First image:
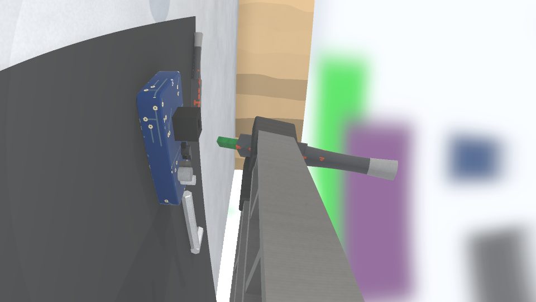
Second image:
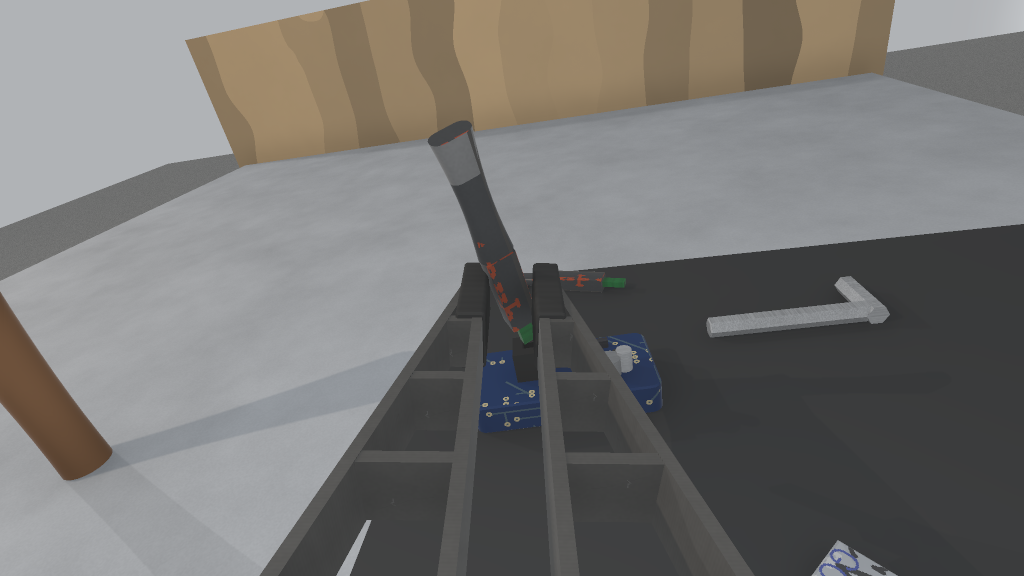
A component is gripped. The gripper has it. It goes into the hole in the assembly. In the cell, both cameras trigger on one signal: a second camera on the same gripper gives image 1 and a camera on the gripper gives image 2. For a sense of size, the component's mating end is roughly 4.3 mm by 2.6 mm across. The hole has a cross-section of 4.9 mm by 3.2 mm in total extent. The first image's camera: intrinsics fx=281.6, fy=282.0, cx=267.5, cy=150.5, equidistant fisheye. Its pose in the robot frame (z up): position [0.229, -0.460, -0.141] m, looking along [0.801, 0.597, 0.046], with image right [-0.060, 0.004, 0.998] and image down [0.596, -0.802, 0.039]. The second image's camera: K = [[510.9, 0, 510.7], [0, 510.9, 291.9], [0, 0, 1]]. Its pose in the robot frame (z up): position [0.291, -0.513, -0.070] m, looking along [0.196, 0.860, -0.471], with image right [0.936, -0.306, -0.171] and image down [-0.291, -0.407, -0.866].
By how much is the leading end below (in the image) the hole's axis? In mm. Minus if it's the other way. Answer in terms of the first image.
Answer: 7
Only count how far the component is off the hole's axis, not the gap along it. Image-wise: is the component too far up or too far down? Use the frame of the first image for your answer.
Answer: Too far down
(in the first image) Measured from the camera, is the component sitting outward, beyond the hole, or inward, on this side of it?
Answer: Inward
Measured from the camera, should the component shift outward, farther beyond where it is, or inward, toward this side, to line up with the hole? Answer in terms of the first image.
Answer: Outward
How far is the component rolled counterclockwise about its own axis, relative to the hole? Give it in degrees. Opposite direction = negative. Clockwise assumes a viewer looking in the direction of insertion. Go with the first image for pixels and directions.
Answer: 26
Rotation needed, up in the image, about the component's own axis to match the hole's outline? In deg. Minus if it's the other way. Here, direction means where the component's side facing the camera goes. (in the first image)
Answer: 26
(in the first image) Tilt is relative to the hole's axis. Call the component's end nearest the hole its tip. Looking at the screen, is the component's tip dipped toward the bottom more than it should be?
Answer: No
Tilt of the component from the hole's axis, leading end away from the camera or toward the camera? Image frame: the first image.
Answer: Away
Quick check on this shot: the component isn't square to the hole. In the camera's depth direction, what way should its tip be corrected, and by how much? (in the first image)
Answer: Toward the camera, 19°
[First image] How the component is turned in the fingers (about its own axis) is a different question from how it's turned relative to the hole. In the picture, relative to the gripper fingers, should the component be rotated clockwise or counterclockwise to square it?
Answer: It should be rotated clockwise.
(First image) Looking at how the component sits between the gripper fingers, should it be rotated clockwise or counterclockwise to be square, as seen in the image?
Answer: Clockwise
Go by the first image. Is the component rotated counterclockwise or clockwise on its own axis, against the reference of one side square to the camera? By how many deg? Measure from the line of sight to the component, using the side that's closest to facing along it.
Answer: Hard to tell from this view: somewhere between 57° clockwise and 11° clockwise. A closer look or another angle would help.
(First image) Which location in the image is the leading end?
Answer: [218, 141]
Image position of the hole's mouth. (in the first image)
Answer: [199, 124]
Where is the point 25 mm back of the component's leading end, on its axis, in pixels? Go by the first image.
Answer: [275, 150]
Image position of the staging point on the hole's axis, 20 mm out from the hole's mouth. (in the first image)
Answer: [241, 125]
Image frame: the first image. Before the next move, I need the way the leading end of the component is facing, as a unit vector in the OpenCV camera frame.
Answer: [-0.95, -0.16, 0.28]
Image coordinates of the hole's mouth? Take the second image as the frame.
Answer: [530, 344]
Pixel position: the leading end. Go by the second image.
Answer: [528, 338]
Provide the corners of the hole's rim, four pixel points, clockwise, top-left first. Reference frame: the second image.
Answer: [523, 342], [537, 340], [537, 346], [523, 348]
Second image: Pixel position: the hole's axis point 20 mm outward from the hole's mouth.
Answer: [520, 293]
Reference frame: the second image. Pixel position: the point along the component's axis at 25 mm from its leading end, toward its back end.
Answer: [508, 284]
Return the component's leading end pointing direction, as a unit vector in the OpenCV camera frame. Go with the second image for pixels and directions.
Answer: [0.25, 0.64, 0.73]
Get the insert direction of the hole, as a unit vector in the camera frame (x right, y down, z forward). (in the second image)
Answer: [0.17, 0.87, 0.47]
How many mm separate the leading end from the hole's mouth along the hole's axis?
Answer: 11 mm
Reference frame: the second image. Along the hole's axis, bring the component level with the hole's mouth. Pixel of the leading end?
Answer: [534, 367]
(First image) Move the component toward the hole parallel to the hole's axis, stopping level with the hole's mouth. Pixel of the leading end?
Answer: [193, 140]
